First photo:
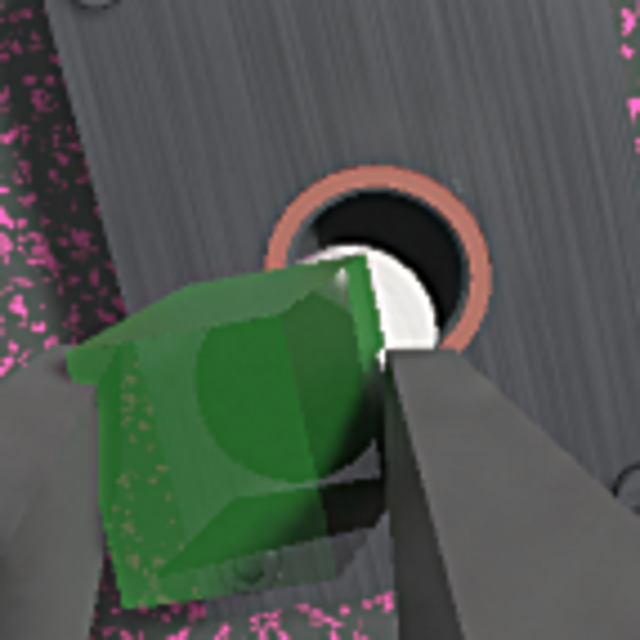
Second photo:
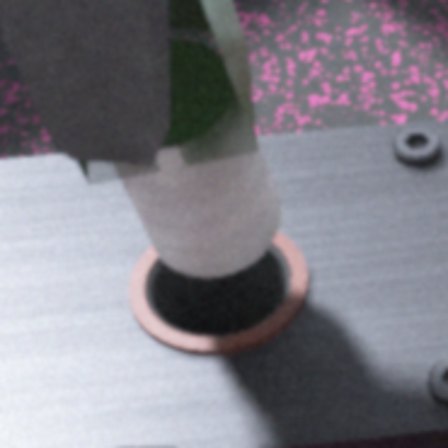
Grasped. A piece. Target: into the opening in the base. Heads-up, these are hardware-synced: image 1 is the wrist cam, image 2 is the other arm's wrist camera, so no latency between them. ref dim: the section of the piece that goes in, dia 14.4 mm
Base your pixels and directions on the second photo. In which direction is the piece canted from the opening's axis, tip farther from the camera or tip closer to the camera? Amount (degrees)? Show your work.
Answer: If it were straight, the piece would be seen about 45° from end-on
It's seen about 40° from end-on
Its tail end leans 45 - 40 = 5° closer to the camera, so its tip points farther from the camera
So: 5° farther
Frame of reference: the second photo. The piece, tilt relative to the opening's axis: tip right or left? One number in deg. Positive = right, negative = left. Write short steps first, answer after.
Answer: Tip at (218, 225)
10 mm back along its center line: (193, 167)
If it were straight, that would be at (206, 158)
The difference has a component of 14.1 px left
At about 9.82 px/mm, that's 14.1 / 9.82 = 1.4 mm
Its tail end leans asin(1.4 / 10) = 8° that way, so its tip points right
So: 8
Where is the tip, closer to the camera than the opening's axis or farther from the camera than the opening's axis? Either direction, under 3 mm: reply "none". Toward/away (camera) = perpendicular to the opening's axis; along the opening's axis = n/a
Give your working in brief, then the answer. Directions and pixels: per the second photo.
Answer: The second photo: tip at (218, 225), opening at (218, 281)
The first photo: tip at (352, 330), opening at (377, 277)
Let g be the gap along the axis, d the offset away from the second photo's camera, and s the offset to the right in the second photo
s ≈ 1.1 mm
In the second photo it looks 6.0 mm out along the axis: 0.68 g + 0.74 d = 6.0
In the first photo it looks 4.8 mm out along the axis: 0.29 g - 0.54 d + 0.79 s = 4.8
Solving: g = 10.6 mm, d = -1.6 mm
So: none
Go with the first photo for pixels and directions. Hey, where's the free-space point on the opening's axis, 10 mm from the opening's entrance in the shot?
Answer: (367, 310)
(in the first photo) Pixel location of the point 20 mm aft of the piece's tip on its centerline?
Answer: (293, 382)
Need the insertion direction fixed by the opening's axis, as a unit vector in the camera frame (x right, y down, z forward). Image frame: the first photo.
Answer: [0.13, -0.23, 0.97]
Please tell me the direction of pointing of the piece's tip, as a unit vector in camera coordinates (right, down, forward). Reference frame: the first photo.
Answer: [0.25, -0.11, 0.96]
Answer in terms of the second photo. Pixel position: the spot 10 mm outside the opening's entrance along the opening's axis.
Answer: (206, 220)
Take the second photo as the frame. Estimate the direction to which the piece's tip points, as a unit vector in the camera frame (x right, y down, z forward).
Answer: [0.10, 0.56, 0.82]
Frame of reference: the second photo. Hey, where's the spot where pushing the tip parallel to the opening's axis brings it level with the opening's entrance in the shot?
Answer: (230, 290)
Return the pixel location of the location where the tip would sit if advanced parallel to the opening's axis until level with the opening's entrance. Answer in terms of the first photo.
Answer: (363, 293)
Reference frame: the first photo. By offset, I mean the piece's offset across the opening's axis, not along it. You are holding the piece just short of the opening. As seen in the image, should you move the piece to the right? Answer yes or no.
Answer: Yes
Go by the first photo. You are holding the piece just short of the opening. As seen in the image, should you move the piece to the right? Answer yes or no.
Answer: Yes
